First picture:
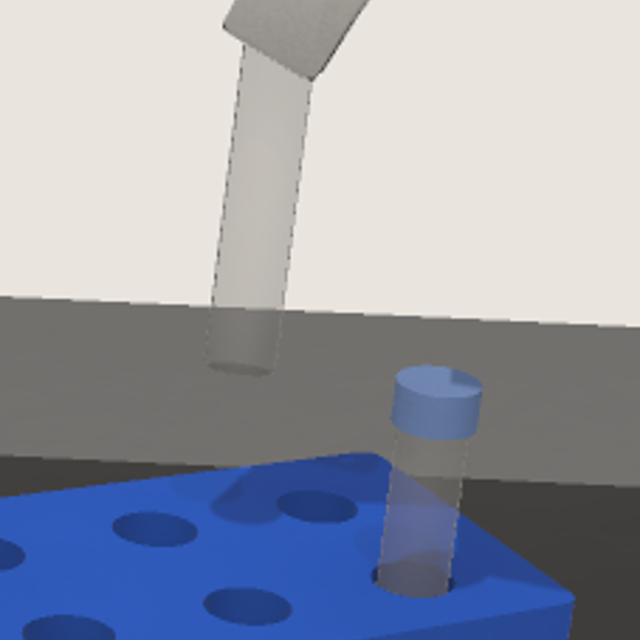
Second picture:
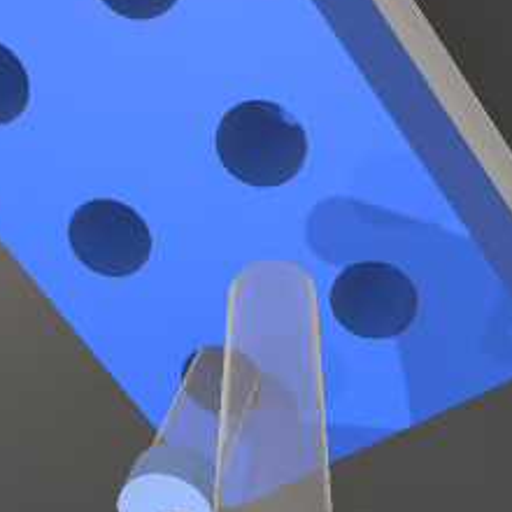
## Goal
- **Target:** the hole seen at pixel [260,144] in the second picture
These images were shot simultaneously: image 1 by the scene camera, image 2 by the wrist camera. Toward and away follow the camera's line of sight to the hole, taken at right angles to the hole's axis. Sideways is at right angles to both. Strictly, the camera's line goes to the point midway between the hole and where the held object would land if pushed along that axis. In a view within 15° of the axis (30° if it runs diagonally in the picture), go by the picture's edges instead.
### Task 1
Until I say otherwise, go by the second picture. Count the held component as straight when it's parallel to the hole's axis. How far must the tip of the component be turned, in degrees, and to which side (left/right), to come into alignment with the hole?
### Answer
10 degrees, right
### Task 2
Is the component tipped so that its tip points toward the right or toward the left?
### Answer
Its tip points toward the left.
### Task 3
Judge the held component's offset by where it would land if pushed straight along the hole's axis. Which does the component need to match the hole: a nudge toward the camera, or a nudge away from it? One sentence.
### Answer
It needs a nudge toward the camera.
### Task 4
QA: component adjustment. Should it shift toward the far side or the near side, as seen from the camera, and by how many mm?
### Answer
Near side, 6.1 mm
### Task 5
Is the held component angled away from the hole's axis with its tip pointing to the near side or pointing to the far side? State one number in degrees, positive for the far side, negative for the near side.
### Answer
4
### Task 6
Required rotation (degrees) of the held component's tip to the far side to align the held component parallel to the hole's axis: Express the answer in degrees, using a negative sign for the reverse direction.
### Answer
-4
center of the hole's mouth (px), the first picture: [155, 529]
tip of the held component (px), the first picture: [239, 369]
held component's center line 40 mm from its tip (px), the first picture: [271, 112]
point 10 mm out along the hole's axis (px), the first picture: [161, 469]
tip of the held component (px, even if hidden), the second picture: [272, 294]
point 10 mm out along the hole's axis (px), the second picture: [245, 171]
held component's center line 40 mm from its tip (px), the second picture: [272, 498]
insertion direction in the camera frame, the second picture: [0.19, -0.46, 0.87]
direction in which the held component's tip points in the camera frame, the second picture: [-0.01, -0.47, 0.88]
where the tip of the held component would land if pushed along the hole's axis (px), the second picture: [306, 209]
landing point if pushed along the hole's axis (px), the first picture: [222, 520]
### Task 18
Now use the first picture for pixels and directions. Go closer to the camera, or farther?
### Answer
Closer.
